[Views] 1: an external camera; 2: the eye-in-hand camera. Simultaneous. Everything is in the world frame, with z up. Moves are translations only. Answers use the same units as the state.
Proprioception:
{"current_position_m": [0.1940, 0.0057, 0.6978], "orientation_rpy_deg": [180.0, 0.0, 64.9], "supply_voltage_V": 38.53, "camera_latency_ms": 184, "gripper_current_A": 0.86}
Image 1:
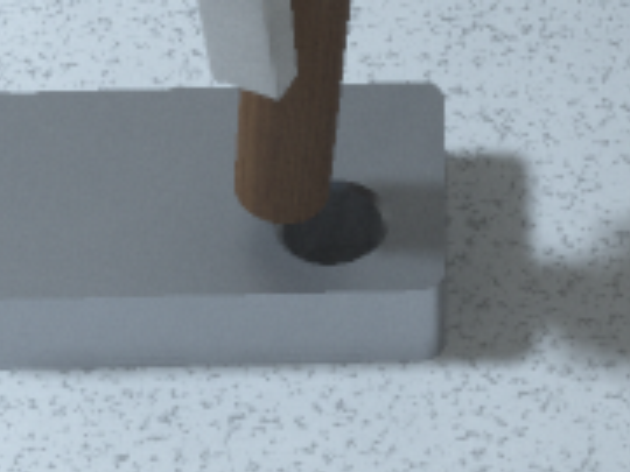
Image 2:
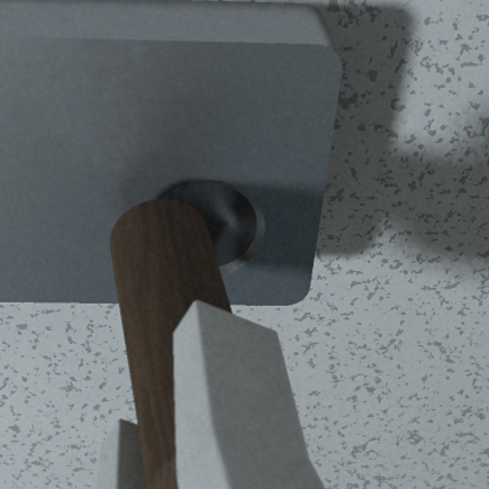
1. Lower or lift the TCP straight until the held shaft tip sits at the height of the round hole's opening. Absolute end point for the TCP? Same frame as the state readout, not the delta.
[0.1940, 0.0057, 0.6936]
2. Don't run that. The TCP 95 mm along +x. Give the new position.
[0.2890, 0.0057, 0.6978]
